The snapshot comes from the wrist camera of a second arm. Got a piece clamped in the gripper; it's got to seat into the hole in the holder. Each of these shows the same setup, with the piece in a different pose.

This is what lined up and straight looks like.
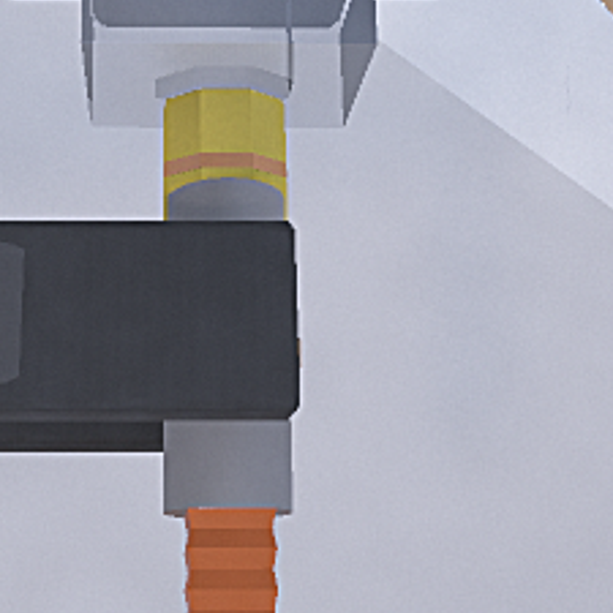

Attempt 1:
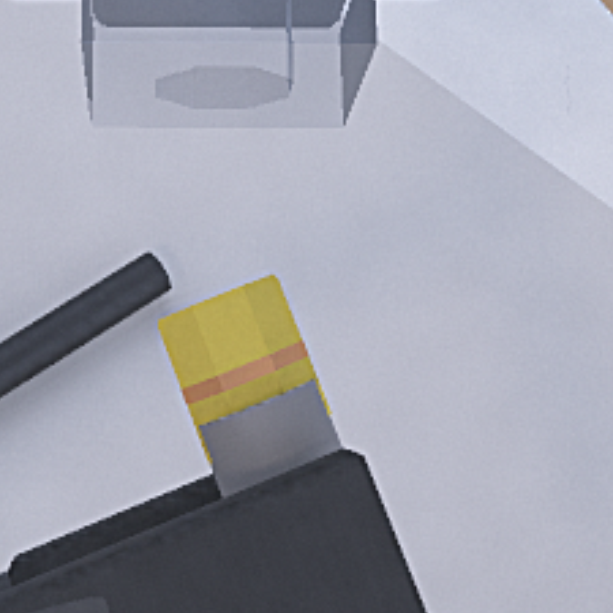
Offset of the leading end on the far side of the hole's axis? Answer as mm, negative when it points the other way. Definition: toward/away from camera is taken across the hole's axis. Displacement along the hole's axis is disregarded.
-2.9

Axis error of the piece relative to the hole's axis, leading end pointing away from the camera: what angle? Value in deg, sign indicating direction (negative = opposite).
-9
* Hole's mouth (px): [223, 88]
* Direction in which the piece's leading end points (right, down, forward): [-0.36, -0.90, 0.23]

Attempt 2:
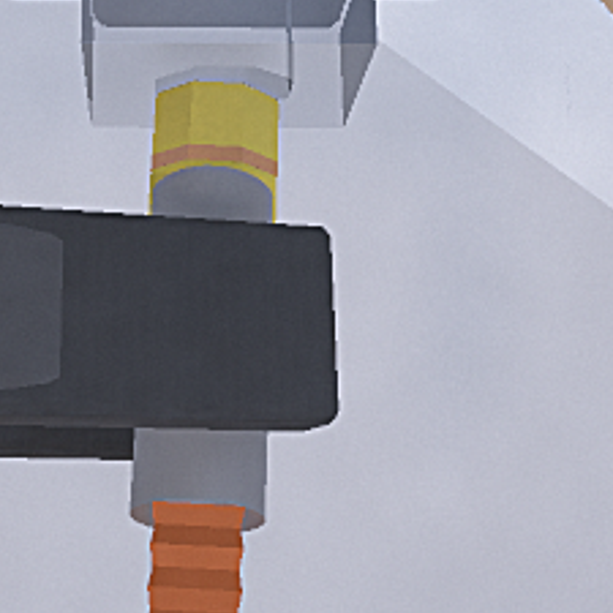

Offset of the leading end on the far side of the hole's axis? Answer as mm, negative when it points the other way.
-3.1

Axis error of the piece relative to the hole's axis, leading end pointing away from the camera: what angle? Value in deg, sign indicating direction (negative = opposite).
5
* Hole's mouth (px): [223, 88]
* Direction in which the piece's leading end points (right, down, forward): [0.05, -0.88, 0.47]

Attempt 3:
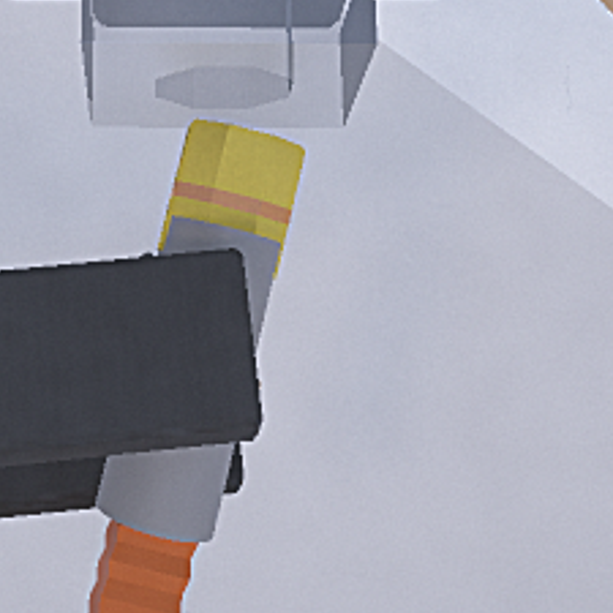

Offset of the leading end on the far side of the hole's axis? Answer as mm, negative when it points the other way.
3.6

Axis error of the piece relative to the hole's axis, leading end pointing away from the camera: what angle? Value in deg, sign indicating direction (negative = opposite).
-10
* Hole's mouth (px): [223, 88]
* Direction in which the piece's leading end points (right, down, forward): [0.24, -0.95, 0.21]

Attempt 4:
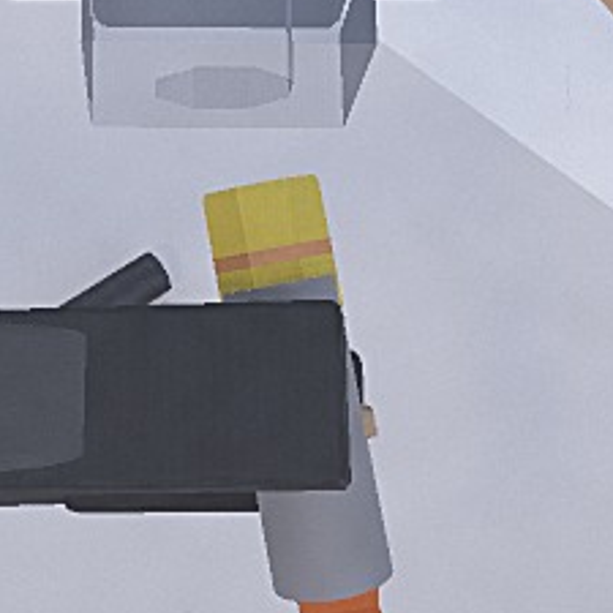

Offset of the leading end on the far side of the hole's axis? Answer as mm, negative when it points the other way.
5.5

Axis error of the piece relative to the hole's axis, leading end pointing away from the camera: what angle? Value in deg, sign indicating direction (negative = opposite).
-11
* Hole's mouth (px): [223, 88]
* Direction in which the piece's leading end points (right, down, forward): [-0.18, -0.96, 0.21]
